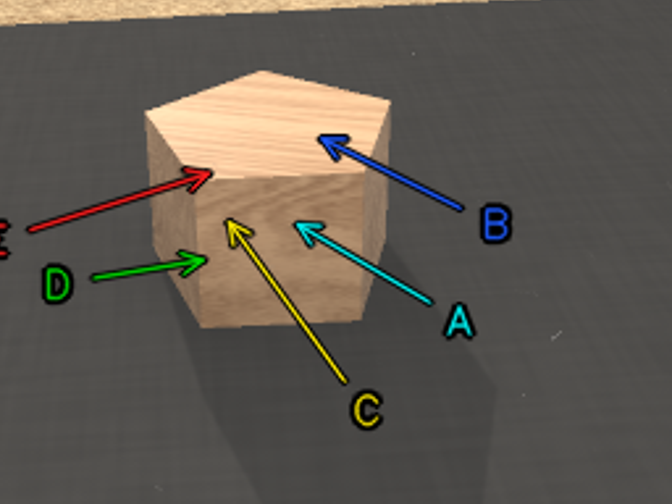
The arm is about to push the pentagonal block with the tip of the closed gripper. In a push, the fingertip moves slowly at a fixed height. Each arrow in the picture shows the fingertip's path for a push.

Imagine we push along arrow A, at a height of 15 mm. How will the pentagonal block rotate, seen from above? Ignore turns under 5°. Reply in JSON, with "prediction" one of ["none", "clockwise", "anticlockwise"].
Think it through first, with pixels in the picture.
The push goes from [430, 302] to [298, 224].
In the picture, it goes mostly left.
The center of mass is at [271, 196]. Projected to the push's height, it's at [272, 210].
The push's line passes through the center of mass.
Pushing left, through the center of mass, slides it with almost no turn.
Answer: {"prediction": "none"}
